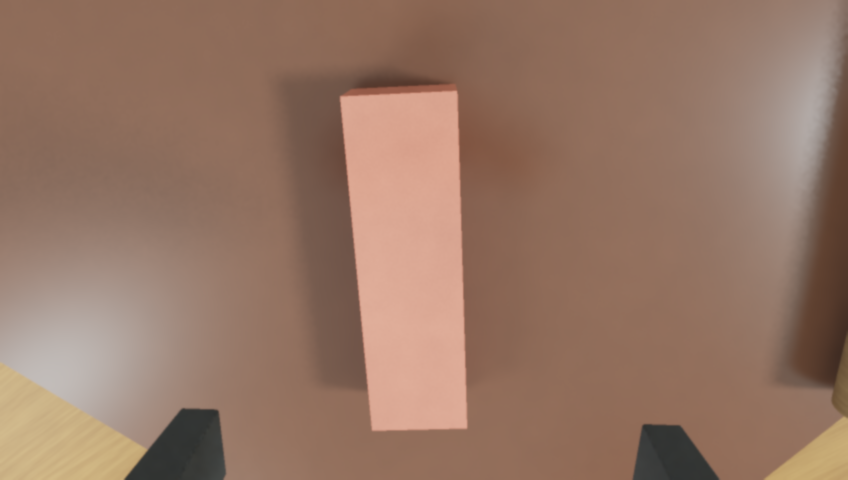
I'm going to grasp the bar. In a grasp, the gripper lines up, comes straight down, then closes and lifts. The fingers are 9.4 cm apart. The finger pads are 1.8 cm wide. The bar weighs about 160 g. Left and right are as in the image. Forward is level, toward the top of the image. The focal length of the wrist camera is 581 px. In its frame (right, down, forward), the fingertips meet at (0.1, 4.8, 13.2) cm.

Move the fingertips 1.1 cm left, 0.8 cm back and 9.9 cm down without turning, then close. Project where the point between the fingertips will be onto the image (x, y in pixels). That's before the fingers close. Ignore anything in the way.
(406, 296)

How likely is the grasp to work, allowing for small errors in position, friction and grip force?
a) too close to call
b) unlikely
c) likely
b

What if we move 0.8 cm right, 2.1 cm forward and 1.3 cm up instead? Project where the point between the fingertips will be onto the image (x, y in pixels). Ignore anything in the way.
(466, 407)

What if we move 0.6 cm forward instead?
(428, 428)
